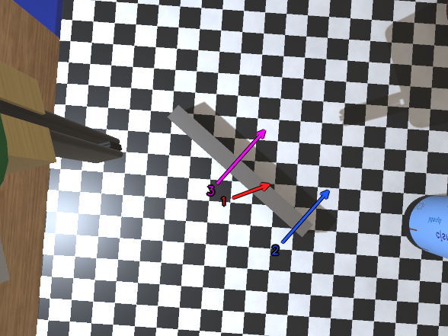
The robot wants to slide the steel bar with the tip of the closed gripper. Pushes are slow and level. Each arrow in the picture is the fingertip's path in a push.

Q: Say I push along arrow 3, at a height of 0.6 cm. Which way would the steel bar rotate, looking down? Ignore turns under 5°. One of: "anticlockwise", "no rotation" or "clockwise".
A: clockwise
